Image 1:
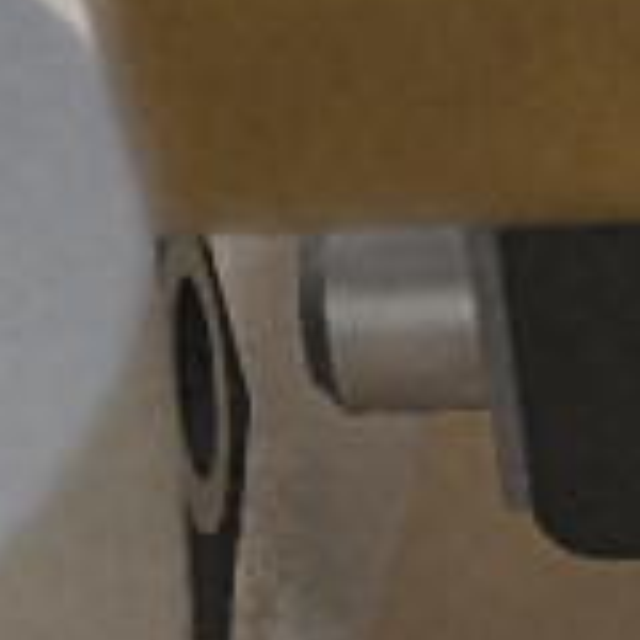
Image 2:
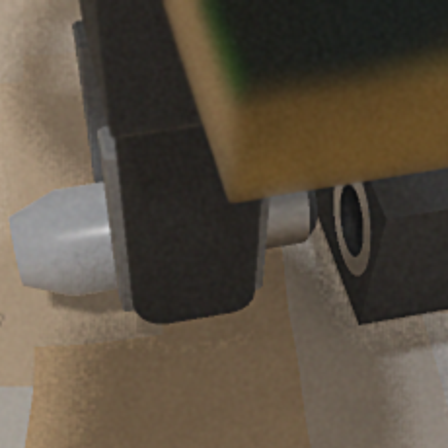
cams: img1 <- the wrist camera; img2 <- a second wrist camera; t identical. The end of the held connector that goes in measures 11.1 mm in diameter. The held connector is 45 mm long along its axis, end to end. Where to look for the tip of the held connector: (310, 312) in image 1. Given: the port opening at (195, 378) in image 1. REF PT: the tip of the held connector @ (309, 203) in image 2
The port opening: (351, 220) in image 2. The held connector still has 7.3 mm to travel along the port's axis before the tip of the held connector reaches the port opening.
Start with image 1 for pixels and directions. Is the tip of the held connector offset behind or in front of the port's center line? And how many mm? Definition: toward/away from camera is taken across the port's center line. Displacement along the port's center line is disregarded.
in front, 3.6 mm

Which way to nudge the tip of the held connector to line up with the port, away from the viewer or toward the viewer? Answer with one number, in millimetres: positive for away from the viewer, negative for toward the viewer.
3.6

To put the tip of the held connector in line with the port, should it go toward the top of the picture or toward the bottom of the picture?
down

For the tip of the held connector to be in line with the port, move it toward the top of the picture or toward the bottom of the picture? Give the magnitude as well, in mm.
down, 3.3 mm
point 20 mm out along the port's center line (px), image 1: (550, 365)
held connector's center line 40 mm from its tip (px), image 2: (47, 246)
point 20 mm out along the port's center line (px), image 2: (227, 241)
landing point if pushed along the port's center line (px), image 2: (355, 196)
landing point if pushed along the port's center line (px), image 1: (176, 317)
